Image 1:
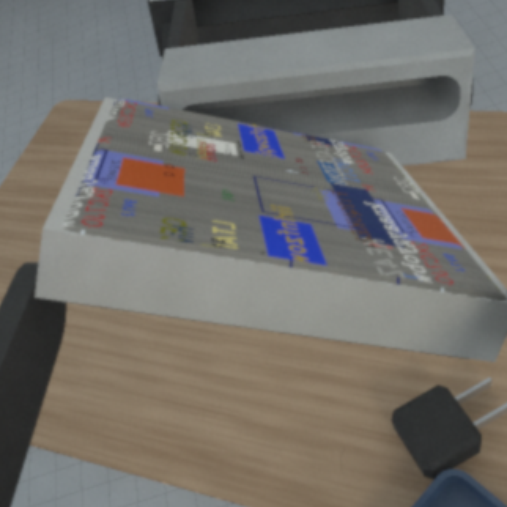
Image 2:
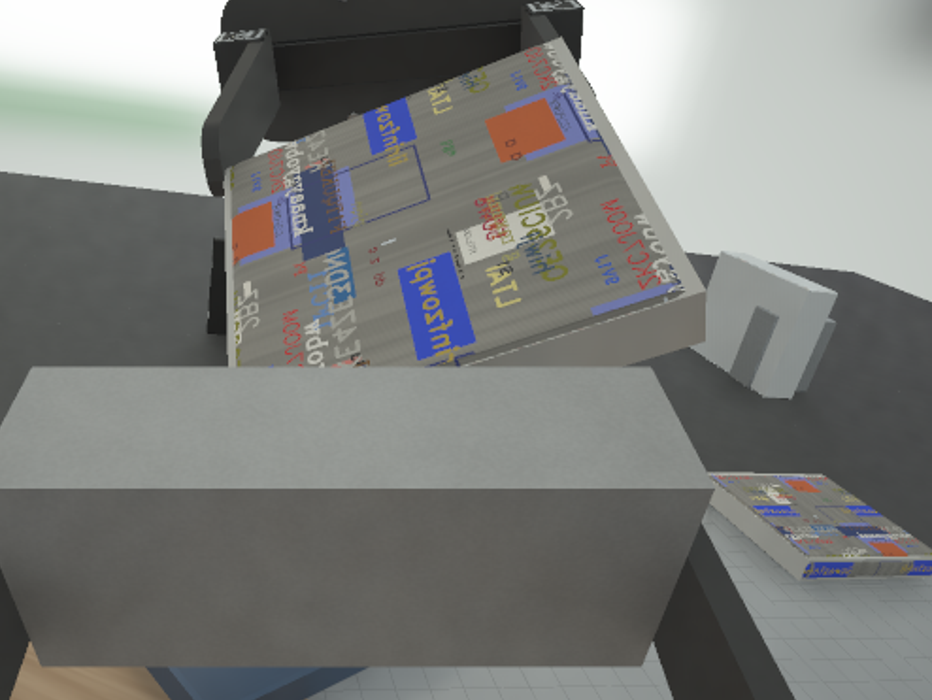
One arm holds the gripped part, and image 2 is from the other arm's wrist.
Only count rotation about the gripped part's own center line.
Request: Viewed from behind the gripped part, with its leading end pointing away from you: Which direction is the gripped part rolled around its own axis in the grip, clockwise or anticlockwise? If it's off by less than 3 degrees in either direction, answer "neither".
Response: Clockwise
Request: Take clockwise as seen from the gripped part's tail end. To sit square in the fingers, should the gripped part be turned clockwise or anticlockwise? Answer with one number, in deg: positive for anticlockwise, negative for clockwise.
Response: 14
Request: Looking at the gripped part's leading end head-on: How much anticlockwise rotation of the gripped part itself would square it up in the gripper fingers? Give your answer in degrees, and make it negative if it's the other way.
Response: -14
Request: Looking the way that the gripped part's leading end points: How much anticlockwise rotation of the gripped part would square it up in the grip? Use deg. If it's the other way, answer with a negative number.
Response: 14
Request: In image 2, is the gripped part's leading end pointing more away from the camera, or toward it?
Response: Toward
